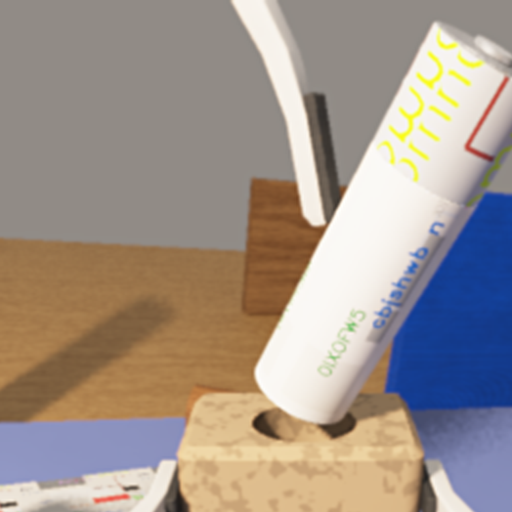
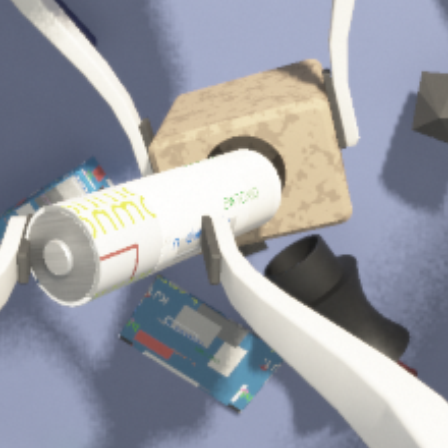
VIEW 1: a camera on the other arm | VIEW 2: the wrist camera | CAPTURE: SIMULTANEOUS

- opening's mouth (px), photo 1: (304, 422)
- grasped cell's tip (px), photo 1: (301, 391)
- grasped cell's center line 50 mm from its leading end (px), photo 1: (426, 172)
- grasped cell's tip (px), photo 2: (246, 188)
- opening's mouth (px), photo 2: (243, 175)
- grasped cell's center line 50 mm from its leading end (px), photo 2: (125, 233)
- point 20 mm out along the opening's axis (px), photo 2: (239, 202)
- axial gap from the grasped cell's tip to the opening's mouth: 6.3 mm
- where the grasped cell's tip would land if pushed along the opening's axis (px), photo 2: (247, 180)
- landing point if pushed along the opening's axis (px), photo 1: (301, 419)
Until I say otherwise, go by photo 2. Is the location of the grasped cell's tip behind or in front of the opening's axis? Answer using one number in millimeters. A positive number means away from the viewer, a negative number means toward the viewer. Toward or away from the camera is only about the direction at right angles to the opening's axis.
1.3
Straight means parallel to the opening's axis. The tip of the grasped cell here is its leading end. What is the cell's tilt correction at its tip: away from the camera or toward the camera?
The tip needs 2.3° toward the camera.
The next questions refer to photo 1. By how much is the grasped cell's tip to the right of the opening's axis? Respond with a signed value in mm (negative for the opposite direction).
-0.7
